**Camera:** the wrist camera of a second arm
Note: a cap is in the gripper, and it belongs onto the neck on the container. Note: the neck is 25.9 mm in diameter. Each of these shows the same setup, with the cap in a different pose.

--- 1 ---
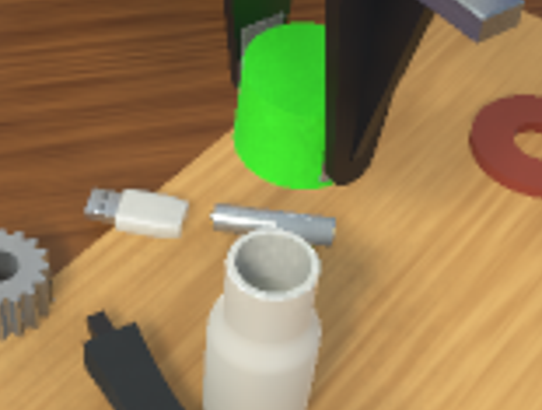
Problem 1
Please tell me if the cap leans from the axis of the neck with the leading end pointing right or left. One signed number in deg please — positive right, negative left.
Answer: -2
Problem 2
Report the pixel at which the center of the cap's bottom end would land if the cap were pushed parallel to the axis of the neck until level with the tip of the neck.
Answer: (279, 259)
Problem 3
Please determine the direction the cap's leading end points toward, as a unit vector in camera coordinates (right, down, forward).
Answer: [-0.08, 0.60, 0.79]

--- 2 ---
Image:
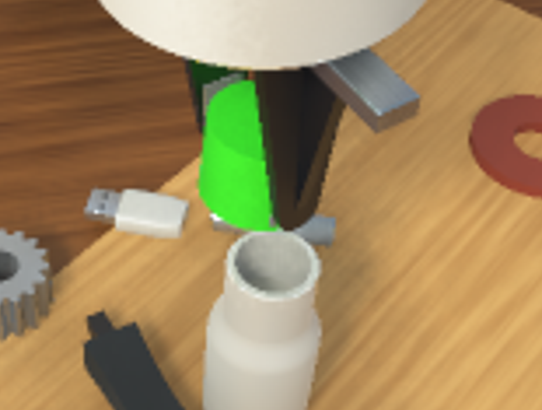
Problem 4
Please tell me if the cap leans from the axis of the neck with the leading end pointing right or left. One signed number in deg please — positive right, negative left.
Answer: -3
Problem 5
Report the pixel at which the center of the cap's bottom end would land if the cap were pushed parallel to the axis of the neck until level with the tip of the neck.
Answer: (251, 241)
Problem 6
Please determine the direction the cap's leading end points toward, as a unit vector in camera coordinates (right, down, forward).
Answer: [-0.11, 0.66, 0.74]

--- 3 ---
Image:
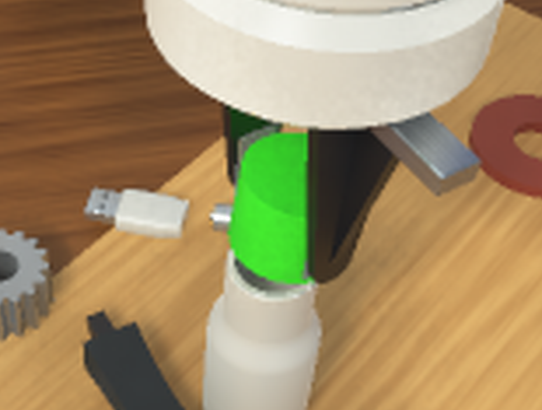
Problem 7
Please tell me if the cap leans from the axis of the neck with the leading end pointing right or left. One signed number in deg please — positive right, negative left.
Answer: -4
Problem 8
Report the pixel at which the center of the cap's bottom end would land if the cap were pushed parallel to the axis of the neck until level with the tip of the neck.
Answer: (282, 268)
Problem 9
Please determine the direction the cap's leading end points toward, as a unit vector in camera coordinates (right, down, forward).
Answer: [-0.13, 0.67, 0.73]
